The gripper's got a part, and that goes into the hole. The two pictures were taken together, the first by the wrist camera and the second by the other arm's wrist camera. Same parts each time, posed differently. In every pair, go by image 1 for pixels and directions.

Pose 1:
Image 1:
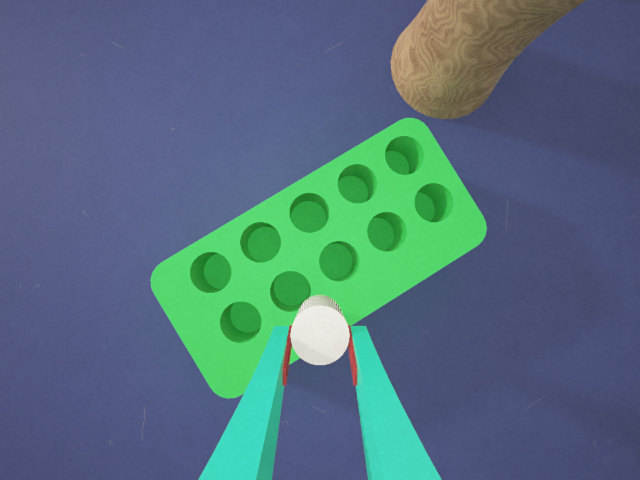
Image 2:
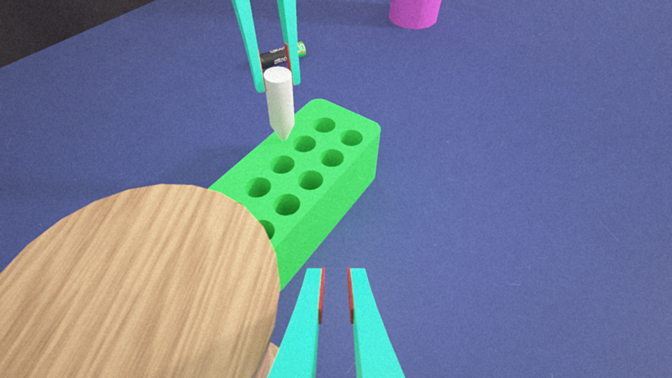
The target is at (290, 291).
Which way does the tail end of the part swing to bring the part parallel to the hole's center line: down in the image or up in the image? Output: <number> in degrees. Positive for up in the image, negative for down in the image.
0
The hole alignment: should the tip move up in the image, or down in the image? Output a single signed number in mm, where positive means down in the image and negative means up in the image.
-8

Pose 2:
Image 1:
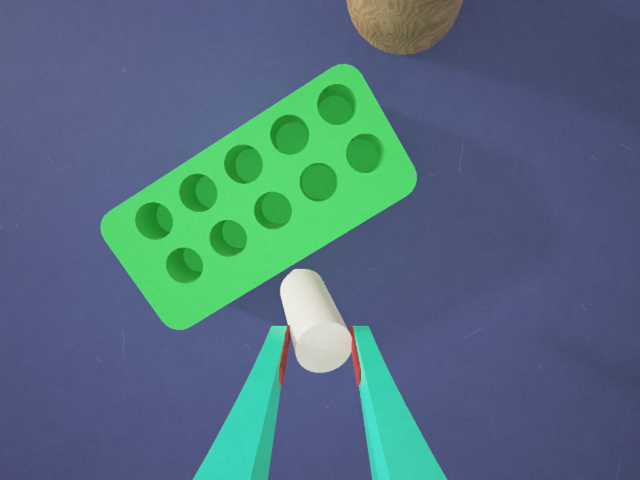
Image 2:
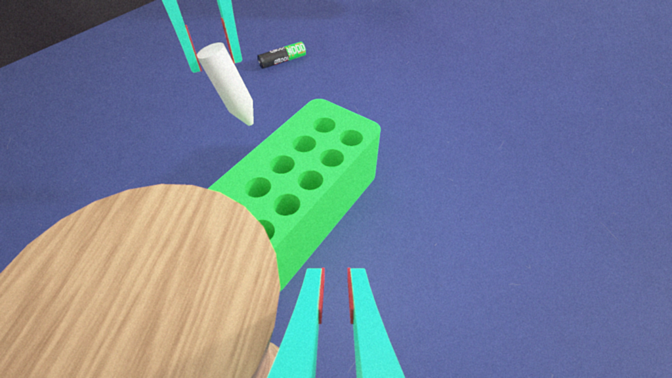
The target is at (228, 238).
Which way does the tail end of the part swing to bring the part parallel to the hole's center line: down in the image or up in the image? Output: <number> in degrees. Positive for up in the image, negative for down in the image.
10
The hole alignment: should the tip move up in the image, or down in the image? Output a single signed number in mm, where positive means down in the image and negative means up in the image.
-10

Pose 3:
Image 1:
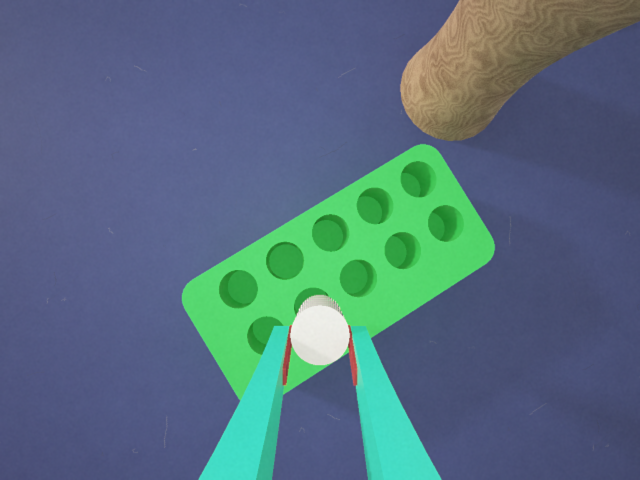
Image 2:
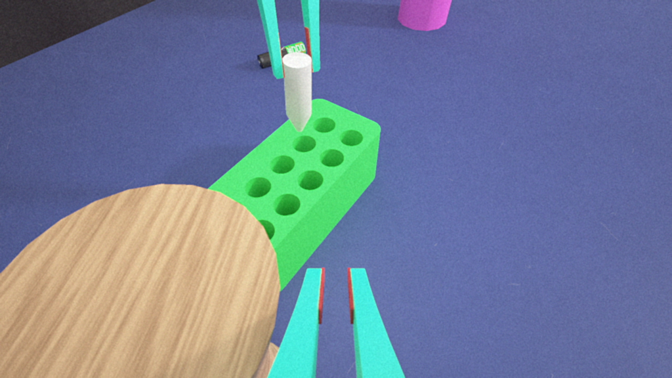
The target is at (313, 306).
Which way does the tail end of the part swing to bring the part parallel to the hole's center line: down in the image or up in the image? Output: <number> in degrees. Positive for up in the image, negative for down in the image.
0
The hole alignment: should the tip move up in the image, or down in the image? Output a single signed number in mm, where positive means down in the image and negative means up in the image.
-1
